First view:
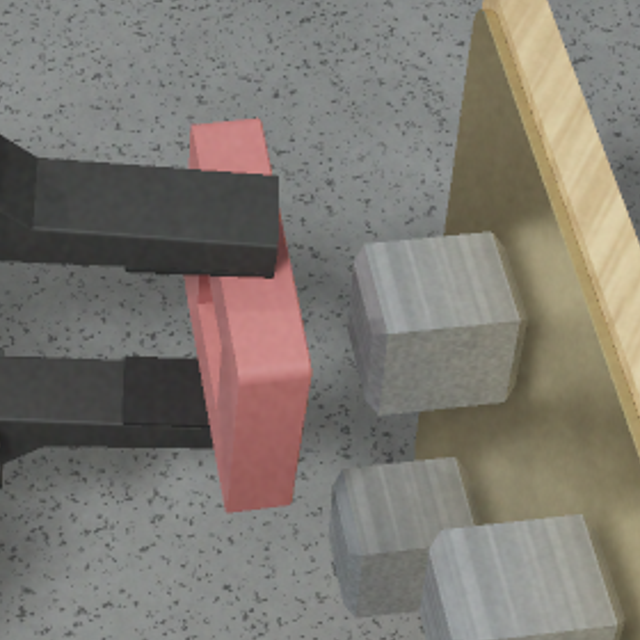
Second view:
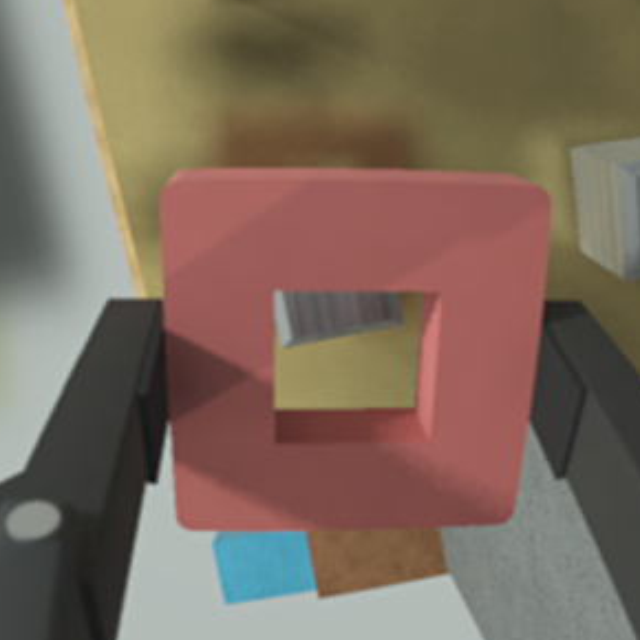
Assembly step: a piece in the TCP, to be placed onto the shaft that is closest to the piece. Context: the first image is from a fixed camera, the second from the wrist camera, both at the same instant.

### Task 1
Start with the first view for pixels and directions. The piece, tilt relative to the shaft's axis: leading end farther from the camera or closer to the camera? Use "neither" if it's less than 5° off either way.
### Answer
neither

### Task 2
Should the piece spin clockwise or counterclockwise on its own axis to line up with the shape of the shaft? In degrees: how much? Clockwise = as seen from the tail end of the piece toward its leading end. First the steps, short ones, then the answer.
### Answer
Across its leading end, its midline runs from (252, 196) to (301, 444)
Matched to the shaft, that would run from (251, 215) to (303, 427)
So it's rolled about 12° clockwise
=> 12° counterclockwise

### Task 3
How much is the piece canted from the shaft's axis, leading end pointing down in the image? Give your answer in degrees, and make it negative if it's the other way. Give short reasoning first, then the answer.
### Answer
Leading end at (276, 317)
10 mm back along its center line: (216, 324)
If it were straight, that would be at (216, 323)
The difference has a component of 1.0 px down in the image
At about 6.08 px/mm, that's 1.0 / 6.08 = 0.2 mm
Its tail end leans asin(0.2 / 10) = 1° that way, so its leading end points up in the image
=> -1

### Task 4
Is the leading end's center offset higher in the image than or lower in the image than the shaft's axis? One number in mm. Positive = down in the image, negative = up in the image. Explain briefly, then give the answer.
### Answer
Leading end at (276, 317), shaft at (359, 331)
Gap along the axis ≈ 13.1 mm
Pushed straight on, it lands at (353, 309)
Its miss has a component of 22.5 px up in the image
Scale that way ≈ 6.05 px/mm
Offset = 22.5 / 6.05 = 3.7 mm
=> -3.7

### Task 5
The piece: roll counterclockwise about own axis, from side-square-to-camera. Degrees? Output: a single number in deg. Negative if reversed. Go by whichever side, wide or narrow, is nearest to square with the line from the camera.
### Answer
30

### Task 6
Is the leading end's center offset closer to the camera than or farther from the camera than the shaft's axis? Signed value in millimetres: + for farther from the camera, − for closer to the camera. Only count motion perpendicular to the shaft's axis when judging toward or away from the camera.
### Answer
3.4

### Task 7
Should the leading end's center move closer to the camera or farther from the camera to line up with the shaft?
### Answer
Closer
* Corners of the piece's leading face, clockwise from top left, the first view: (260, 111), (313, 370), (291, 509), (245, 272)
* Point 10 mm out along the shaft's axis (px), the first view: (299, 337)
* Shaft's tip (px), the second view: (332, 281)
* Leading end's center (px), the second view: (347, 340)
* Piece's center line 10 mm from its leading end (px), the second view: (355, 366)
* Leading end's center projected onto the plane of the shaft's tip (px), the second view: (338, 311)
